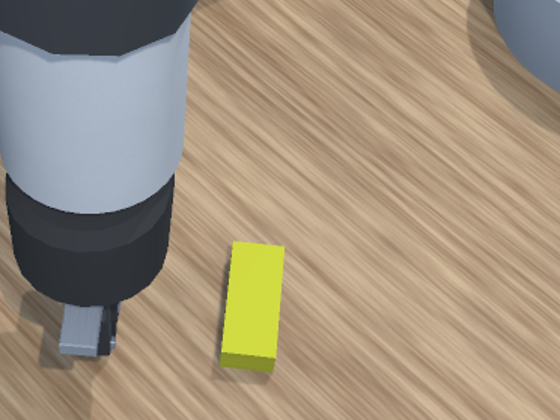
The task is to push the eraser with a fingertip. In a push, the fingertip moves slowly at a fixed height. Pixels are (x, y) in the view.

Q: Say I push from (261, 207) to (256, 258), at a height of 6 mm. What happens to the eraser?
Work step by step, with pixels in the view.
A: In the view, it goes mostly down.
The center of mass is at (252, 305).
The push's line passes through the center of mass.
Pushing down, through the center of mass, slides it with almost no turn.
Answer: It slides along with almost no turn.
